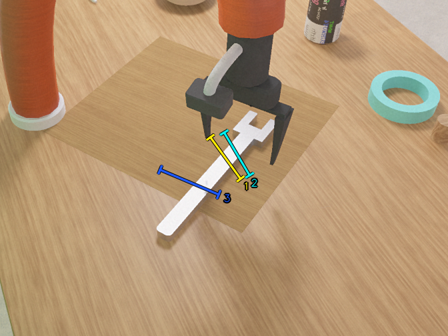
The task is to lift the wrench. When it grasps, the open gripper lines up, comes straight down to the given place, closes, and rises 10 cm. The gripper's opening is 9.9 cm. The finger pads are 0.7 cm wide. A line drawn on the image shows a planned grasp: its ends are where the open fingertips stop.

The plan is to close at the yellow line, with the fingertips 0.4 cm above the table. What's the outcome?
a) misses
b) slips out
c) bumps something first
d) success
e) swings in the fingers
e
